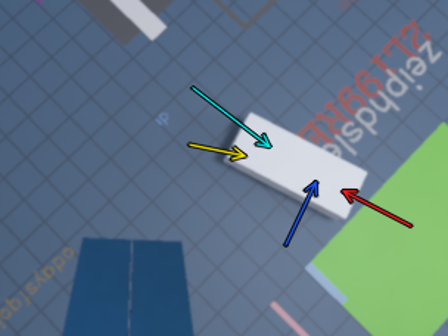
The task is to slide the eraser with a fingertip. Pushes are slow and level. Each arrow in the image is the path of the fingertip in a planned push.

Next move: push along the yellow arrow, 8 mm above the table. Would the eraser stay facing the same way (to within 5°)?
Yes
